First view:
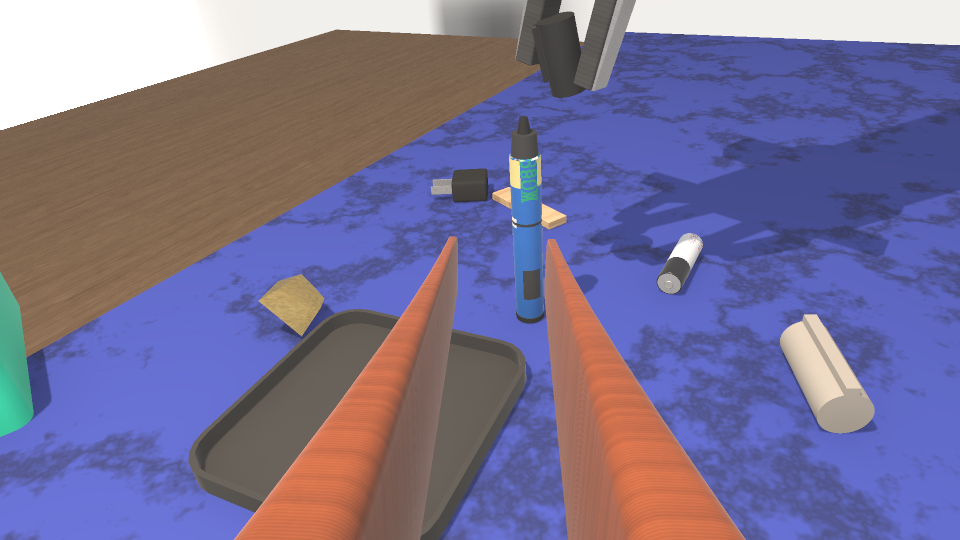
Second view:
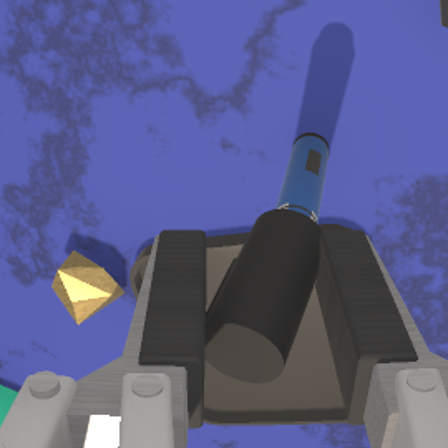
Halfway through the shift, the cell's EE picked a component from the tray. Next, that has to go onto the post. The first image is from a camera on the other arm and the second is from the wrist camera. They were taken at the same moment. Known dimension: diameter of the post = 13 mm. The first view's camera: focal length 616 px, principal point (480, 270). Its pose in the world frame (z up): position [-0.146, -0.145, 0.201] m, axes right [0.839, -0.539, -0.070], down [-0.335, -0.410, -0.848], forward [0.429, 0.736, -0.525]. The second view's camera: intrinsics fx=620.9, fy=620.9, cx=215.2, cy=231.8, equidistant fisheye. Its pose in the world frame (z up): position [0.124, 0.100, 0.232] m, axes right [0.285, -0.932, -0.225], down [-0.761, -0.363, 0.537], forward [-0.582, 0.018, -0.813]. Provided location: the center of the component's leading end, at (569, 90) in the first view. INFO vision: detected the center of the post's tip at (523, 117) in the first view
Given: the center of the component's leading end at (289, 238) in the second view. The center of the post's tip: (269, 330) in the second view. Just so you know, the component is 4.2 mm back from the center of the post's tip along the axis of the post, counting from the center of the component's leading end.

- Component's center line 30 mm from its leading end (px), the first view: (557, 27)
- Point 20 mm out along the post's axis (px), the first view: (522, 72)
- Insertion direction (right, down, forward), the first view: [0.07, 0.85, 0.52]
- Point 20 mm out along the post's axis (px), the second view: (256, 385)
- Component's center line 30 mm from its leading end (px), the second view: (247, 337)
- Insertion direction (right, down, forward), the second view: [0.23, -0.54, 0.81]
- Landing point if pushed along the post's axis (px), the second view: (292, 228)
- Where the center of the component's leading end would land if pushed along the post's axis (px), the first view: (569, 99)
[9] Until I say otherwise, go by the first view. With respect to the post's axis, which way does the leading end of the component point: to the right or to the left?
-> Right
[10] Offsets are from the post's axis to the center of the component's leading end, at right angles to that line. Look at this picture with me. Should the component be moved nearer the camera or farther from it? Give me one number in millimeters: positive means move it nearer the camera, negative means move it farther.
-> +24.6 mm
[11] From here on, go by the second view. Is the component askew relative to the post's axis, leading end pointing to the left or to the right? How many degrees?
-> Right, 7°
